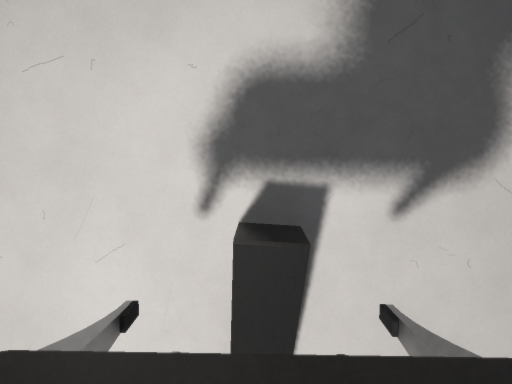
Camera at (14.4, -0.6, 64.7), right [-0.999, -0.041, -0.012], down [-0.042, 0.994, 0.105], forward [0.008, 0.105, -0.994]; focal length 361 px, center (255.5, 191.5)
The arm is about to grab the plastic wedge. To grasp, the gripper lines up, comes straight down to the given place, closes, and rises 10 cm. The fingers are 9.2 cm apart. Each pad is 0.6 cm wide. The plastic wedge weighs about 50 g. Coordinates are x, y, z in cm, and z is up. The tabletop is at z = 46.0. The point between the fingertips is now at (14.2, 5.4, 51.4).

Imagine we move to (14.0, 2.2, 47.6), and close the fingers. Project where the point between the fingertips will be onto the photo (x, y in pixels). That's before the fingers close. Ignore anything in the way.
(266, 211)

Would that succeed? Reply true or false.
false

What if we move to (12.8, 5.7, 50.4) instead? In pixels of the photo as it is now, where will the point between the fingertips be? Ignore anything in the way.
(292, 308)

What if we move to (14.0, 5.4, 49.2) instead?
(264, 288)

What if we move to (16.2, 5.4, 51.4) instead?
(206, 306)

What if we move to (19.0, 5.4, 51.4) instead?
(135, 303)

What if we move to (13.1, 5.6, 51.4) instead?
(288, 316)

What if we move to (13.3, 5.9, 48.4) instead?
(277, 292)

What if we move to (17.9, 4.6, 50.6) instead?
(168, 279)

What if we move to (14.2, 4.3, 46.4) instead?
(260, 247)
